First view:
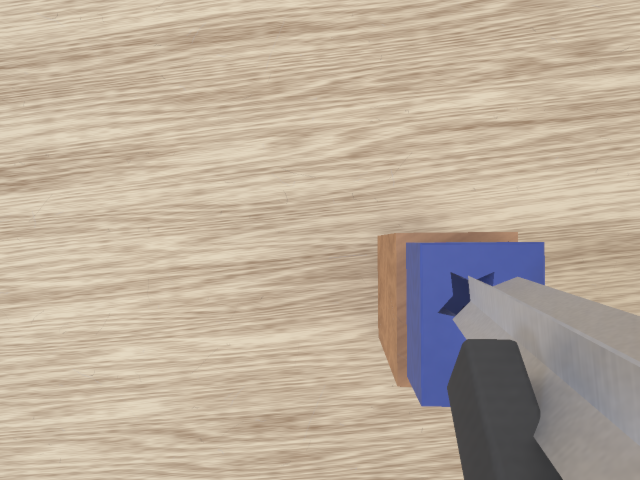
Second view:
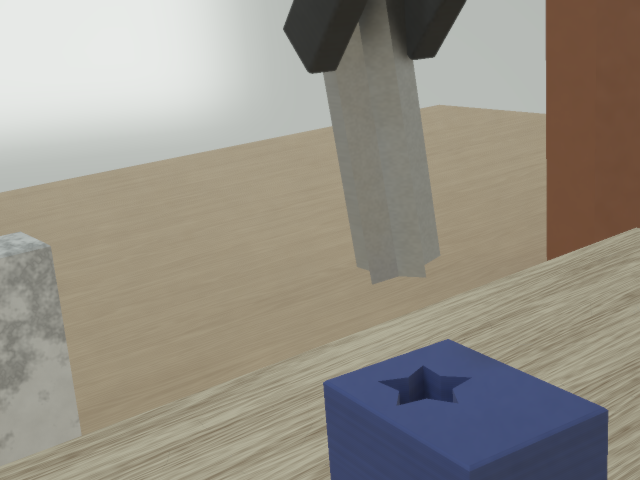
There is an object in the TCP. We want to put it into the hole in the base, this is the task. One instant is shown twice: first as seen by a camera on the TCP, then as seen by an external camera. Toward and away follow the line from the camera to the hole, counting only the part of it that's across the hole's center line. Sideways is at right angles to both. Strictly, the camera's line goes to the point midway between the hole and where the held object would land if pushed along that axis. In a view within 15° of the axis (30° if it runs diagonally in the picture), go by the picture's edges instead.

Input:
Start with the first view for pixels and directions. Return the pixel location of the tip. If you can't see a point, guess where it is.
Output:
(492, 308)
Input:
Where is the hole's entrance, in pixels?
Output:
(472, 301)
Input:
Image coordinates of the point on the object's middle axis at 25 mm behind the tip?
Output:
(517, 327)
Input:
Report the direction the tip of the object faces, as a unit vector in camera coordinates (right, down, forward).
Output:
[0.17, -0.01, 0.98]
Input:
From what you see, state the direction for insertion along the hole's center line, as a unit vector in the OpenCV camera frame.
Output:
[0.05, 0.00, 1.00]
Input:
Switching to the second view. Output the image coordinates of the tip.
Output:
(398, 266)
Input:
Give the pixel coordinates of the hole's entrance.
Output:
(425, 386)
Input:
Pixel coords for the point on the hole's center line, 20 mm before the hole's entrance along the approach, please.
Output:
(422, 313)
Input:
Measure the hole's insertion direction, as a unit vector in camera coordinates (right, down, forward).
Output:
[0.07, 0.96, 0.28]
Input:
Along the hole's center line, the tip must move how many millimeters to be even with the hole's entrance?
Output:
32.9 mm
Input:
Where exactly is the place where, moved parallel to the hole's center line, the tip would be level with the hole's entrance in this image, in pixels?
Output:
(404, 387)
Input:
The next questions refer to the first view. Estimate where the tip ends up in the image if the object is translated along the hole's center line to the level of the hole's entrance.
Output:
(459, 293)
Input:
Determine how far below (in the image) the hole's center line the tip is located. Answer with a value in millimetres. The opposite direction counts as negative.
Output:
-0.5
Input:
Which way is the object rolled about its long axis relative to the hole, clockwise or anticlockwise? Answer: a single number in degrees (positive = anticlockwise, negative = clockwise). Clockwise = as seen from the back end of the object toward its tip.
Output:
-1
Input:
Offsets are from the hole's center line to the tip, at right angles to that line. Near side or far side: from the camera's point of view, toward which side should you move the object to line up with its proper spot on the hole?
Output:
Far side
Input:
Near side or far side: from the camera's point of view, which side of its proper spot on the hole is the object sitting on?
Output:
Near side
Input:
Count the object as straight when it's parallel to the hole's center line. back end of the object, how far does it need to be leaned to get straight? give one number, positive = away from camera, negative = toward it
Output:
+6°
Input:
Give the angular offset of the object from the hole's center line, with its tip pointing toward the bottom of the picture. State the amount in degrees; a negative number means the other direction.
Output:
-3
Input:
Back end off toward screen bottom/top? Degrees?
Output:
Toward screen bottom, 3°
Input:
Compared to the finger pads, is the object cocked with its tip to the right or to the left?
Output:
Right
